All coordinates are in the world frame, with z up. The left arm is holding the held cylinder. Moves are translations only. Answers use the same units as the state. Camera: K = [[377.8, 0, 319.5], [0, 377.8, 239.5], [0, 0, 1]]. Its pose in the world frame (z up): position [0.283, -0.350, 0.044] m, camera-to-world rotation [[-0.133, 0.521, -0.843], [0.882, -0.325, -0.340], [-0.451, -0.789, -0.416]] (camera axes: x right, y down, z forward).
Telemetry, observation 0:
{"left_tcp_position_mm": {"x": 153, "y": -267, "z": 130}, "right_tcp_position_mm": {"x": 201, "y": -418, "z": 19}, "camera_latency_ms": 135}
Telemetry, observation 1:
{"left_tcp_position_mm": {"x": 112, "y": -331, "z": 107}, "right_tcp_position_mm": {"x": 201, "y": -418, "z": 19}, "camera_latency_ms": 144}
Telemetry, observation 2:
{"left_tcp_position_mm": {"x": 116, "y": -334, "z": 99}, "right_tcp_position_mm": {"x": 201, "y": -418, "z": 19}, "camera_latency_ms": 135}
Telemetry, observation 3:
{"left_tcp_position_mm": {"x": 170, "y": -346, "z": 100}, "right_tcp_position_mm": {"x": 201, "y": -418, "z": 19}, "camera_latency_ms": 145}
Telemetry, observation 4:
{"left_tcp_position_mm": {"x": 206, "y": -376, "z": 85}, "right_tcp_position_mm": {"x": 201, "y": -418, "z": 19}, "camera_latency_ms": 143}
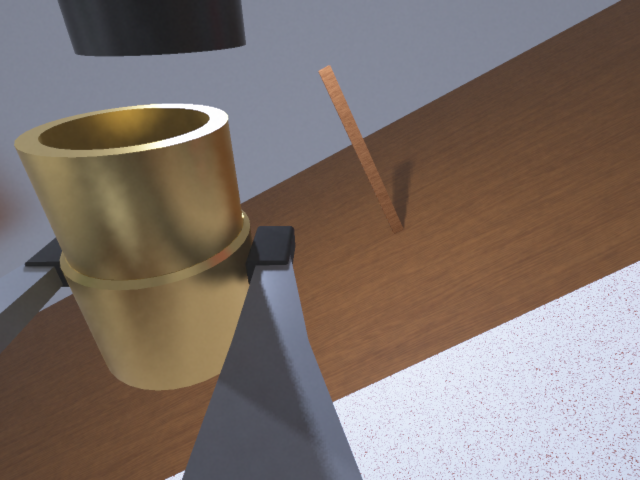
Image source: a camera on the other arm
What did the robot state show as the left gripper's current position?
{"x": 206, "y": -376, "z": 85}
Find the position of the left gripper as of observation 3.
{"x": 170, "y": -346, "z": 100}
